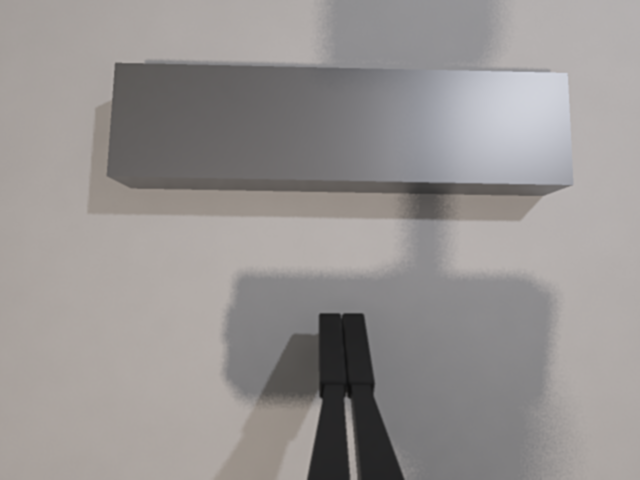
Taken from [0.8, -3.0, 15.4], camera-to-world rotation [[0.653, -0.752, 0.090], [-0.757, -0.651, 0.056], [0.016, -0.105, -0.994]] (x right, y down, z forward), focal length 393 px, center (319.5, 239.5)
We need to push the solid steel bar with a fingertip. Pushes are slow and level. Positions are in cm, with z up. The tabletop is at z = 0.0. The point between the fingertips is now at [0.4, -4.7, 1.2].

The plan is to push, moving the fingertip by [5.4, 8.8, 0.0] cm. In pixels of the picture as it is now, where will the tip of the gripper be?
[257, 59]

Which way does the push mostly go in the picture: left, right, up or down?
up

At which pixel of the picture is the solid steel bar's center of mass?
[340, 133]

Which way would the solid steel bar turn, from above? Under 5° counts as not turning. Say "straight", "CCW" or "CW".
CW

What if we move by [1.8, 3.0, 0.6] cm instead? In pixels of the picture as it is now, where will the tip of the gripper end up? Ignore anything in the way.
[310, 227]
